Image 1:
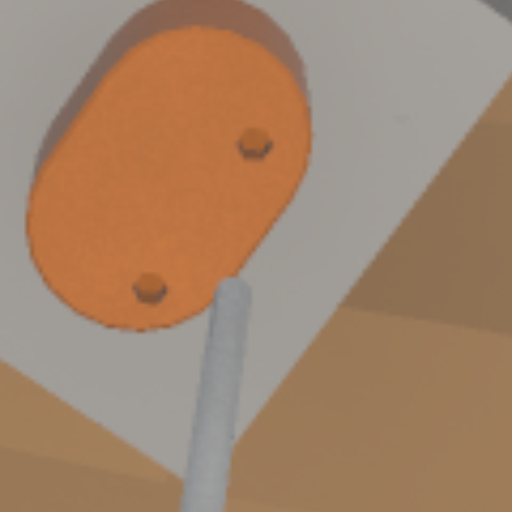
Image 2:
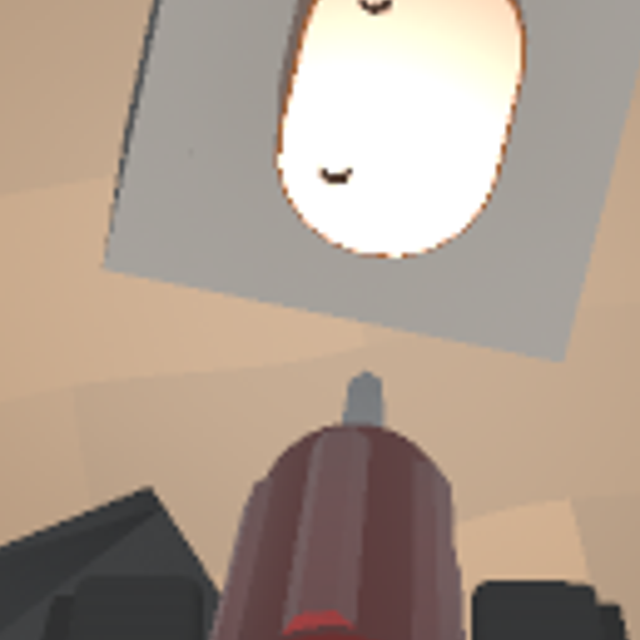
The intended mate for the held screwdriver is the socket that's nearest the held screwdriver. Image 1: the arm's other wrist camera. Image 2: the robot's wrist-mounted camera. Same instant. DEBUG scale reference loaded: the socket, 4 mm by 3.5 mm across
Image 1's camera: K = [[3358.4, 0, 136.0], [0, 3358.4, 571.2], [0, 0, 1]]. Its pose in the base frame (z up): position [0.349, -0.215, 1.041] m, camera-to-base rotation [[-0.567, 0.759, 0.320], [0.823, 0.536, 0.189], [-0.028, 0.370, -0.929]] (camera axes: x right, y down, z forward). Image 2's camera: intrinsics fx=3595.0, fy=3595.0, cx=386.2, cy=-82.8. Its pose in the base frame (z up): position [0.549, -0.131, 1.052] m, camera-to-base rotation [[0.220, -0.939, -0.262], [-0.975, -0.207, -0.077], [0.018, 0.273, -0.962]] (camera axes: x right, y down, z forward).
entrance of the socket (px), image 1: (254, 144)
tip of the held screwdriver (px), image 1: (233, 291)
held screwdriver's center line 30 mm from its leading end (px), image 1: (206, 476)
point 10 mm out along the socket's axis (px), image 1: (255, 168)
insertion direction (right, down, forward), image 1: [0.03, -0.37, 0.93]
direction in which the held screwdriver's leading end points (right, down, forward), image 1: [0.10, -0.58, 0.81]
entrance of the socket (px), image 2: (335, 170)
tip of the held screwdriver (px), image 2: (366, 389)
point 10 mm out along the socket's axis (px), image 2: (335, 202)
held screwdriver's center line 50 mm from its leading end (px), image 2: (357, 488)
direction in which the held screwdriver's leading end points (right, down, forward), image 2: [0.01, -0.02, 1.00]
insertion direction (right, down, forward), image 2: [-0.02, -0.27, 0.96]
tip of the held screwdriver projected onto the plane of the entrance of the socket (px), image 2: (359, 173)
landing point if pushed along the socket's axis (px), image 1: (233, 132)
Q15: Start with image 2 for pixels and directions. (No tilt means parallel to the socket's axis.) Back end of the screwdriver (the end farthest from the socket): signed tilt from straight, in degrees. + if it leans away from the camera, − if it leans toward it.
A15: -14.6°
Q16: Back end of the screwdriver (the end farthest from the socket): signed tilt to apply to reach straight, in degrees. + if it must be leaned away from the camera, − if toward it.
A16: 14.6°
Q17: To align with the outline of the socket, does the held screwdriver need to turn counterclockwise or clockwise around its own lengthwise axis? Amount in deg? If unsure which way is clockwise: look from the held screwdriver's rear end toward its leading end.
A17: Can't tell exactly from this view: probably between 18.0 degrees clockwise and 13.0 degrees counterclockwise. A closer look or another angle would help.
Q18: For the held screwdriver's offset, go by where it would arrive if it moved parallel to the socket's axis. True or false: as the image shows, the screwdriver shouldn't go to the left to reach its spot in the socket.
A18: False
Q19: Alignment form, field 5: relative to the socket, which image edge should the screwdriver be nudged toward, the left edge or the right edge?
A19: Left edge
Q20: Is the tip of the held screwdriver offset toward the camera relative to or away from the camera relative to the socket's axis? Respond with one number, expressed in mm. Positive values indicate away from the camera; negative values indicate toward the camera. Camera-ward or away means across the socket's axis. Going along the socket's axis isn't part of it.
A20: 0
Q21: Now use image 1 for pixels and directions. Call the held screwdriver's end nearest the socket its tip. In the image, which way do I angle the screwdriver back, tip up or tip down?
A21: Tip down
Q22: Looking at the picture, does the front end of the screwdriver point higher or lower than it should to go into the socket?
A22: higher
